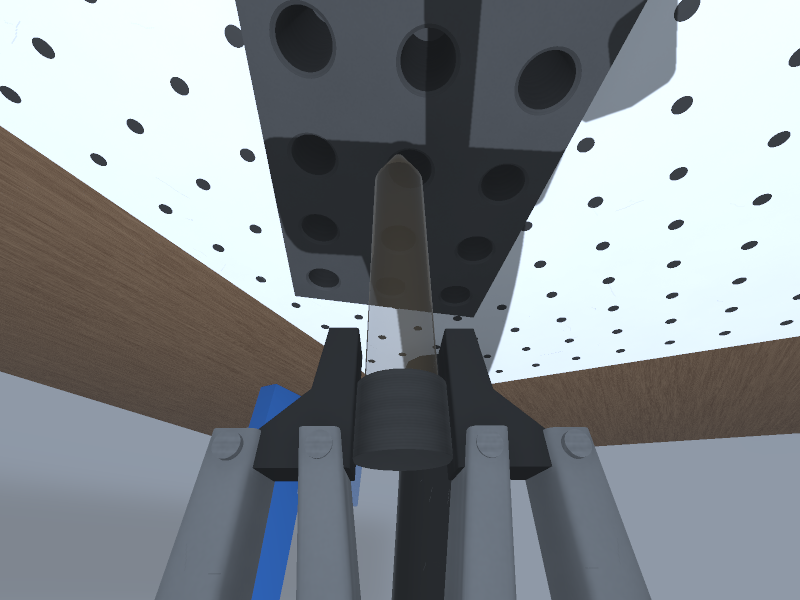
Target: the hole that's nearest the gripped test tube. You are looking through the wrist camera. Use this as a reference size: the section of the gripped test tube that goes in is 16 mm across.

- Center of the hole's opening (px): [409, 171]
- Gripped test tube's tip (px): [398, 159]
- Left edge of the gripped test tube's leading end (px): [392, 159]
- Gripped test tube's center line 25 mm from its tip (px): [398, 203]
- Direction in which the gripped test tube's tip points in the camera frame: [-0.01, -0.81, 0.59]
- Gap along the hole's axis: 2.9 mm
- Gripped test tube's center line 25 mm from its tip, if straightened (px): [393, 203]
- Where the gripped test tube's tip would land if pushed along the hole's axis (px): [398, 154]
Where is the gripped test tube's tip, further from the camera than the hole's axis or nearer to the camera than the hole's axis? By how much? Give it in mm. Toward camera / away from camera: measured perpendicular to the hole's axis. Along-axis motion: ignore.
6.5 mm nearer
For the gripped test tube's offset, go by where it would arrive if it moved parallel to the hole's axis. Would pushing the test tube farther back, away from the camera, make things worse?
No
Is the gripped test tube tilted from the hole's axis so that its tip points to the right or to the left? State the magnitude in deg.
4° left
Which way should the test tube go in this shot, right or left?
It should go right.
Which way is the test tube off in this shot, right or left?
It's off to the left.
